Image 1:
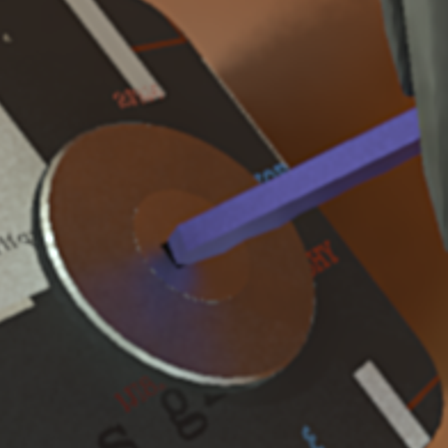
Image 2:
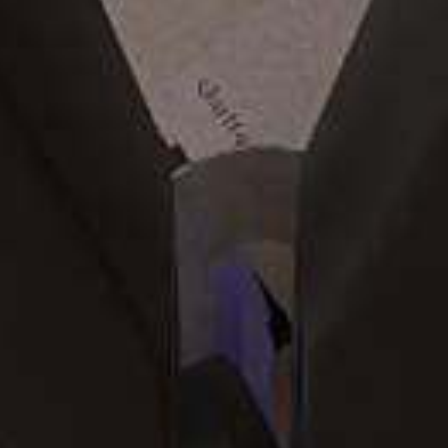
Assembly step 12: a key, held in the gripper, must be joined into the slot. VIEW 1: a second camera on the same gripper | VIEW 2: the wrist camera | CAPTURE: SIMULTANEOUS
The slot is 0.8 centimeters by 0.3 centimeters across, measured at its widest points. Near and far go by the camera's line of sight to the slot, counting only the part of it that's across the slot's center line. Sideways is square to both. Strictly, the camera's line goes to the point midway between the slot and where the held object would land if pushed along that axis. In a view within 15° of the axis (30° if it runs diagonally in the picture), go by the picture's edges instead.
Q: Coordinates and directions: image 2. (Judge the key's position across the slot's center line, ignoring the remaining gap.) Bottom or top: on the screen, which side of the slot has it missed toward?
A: top
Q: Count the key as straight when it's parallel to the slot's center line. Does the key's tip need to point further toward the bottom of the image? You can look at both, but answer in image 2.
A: Yes
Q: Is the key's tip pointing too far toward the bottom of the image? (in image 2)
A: No
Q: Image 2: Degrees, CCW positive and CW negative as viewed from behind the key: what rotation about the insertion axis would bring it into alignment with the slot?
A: 13°
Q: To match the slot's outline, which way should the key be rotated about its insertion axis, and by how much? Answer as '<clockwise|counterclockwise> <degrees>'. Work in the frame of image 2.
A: counterclockwise 13
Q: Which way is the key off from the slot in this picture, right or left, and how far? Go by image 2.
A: Left, 2 mm
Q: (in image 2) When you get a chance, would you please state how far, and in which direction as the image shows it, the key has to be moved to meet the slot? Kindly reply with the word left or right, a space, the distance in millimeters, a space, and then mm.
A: right 2 mm
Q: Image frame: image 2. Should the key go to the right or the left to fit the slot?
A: It should go to the right.
